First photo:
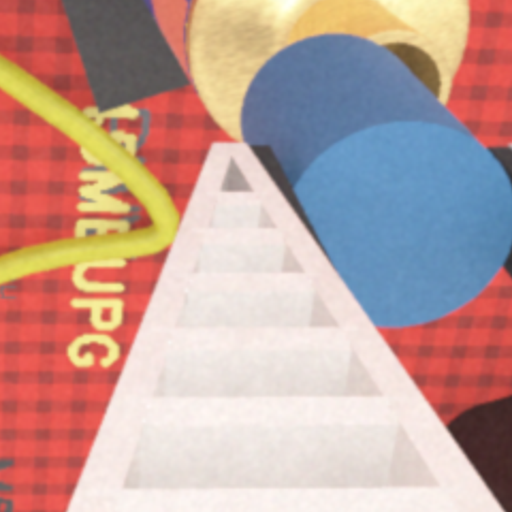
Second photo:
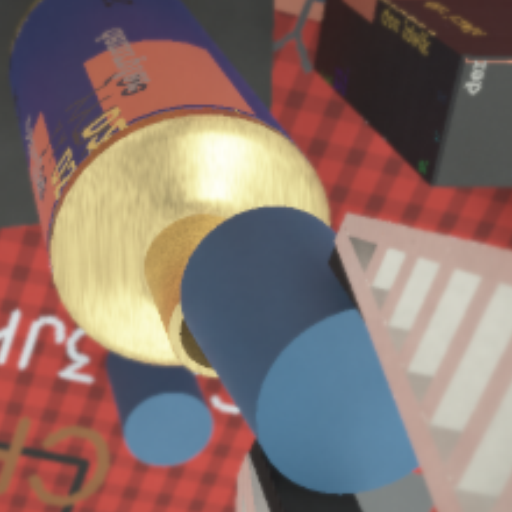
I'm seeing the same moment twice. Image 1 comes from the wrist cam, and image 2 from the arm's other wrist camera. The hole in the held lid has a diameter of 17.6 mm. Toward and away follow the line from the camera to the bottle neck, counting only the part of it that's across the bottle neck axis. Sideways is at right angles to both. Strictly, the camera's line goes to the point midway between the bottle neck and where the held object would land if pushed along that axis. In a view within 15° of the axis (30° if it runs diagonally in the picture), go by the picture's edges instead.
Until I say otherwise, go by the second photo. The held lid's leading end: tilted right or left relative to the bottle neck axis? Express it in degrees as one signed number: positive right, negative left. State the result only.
-5
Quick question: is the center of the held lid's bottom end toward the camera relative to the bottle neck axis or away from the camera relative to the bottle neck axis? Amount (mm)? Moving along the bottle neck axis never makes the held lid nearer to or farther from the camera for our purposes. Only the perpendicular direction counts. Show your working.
The second photo: leading end at [263, 285], bottle neck at [228, 328]
The first photo: leading end at [327, 116], bottle neck at [390, 91]
Let g be the gap along the axis, d the offset away from the second photo's camera, and s the offset to the right in the second photo
s ≈ 6.2 mm
In the second photo it looks -3.0 mm out along the axis: 0.56 g + 0.83 d - 0.03 s = -3.0
In the first photo it looks 7.0 mm across the axis (down is positive): -0.99 d - 0.13 s = 7.0
Solving: g = 6.7 mm, d = -7.9 mm
So: 7.9 mm toward
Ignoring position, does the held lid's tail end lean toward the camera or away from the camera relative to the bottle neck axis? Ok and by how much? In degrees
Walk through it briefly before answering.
If it were straight, the held lid would be seen about 33° from end-on
It's seen about 30° from end-on
Its tail end leans 33 - 30 = 3° toward the camera, so its leading end points away from the camera
So: 3° toward
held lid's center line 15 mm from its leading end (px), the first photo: [359, 166]
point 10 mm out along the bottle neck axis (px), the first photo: [423, 120]
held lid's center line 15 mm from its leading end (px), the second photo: [307, 339]
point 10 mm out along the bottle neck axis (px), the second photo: [248, 370]
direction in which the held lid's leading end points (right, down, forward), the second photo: [-0.08, -0.38, 0.92]
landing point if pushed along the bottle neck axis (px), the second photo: [249, 260]
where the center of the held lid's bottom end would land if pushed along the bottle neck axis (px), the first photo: [311, 97]
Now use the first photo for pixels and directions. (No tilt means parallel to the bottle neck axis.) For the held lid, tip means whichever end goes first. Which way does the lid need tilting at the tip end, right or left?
Left
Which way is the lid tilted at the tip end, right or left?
Right
